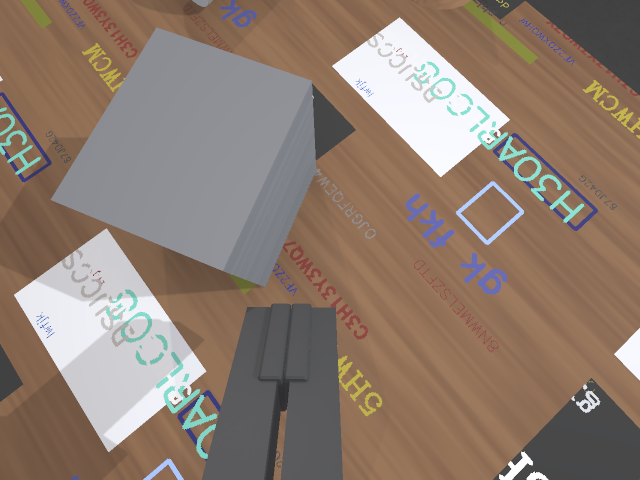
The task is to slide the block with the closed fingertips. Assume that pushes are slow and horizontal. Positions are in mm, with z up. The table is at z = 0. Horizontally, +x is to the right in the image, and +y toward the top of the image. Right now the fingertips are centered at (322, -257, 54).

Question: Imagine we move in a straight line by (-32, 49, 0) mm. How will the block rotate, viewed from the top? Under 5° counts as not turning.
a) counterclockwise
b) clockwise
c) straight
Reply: b

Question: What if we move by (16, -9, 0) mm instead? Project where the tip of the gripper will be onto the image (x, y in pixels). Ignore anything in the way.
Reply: (342, 348)

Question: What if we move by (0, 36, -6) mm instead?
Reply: (296, 221)
